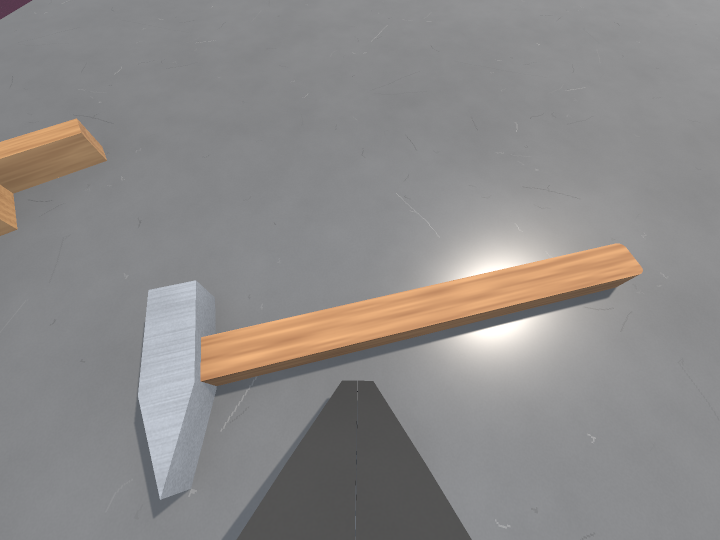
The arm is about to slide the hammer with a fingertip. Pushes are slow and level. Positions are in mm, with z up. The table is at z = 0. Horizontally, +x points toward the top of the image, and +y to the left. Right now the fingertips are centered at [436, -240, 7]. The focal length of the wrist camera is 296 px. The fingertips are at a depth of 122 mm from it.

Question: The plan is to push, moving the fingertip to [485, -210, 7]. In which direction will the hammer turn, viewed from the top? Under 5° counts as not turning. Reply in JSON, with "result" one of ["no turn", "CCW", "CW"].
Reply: {"result": "CCW"}

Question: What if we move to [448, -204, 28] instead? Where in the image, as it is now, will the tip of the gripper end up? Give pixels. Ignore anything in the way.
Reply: [259, 356]

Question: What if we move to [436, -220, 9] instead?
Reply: [307, 395]

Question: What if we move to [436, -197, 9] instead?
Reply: [251, 395]

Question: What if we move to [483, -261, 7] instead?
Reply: [400, 292]
